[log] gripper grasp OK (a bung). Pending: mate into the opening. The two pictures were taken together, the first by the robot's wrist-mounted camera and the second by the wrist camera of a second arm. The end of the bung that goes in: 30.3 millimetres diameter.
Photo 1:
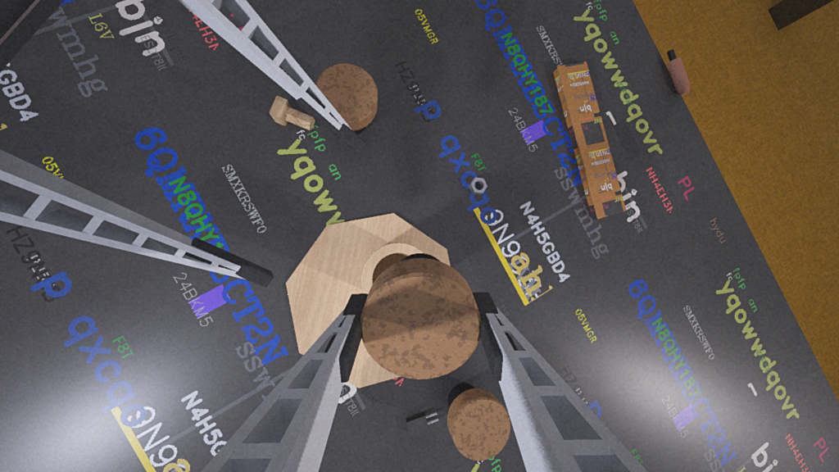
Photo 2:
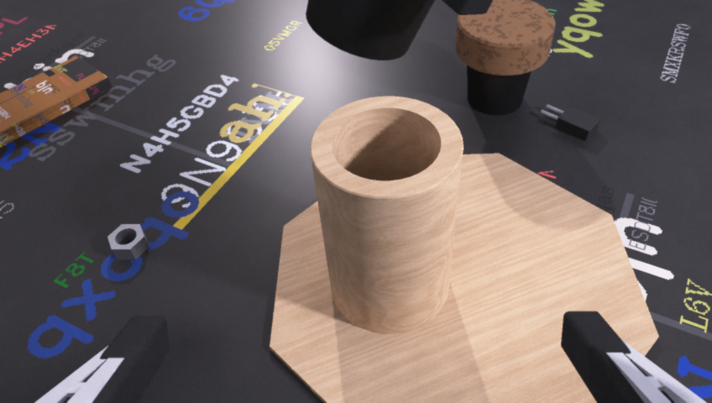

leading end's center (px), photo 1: [420, 278]
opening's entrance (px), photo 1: [398, 278]
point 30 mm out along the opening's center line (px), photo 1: [404, 283]
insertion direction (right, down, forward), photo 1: [-0.16, 0.06, 0.98]
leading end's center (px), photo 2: [358, 28]
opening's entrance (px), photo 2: [386, 142]
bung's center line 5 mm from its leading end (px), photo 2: [364, 10]
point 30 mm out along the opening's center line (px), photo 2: [383, 49]
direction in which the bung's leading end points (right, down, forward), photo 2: [-0.32, 0.69, 0.65]
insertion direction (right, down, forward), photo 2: [0.05, 0.68, 0.73]
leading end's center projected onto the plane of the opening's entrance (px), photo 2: [364, 131]
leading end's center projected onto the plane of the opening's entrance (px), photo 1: [410, 274]
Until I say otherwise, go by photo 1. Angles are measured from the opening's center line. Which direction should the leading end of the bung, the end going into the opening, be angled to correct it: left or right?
left
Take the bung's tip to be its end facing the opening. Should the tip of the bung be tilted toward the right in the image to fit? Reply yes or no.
no
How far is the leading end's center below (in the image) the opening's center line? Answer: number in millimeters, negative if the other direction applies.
-2.5
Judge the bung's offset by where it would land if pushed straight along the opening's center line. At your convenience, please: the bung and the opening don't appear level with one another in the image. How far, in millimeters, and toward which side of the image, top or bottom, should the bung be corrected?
Toward the bottom, 2.5 mm
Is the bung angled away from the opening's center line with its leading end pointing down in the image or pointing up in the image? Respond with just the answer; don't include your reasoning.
up
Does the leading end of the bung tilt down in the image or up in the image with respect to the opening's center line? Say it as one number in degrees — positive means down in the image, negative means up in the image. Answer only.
-19
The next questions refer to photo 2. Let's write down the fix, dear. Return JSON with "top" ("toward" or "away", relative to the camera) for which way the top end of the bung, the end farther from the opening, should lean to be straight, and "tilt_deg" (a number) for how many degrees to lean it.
{"top": "toward", "tilt_deg": 3}
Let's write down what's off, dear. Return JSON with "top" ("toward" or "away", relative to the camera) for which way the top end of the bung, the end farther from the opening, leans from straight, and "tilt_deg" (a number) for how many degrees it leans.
{"top": "away", "tilt_deg": 3}
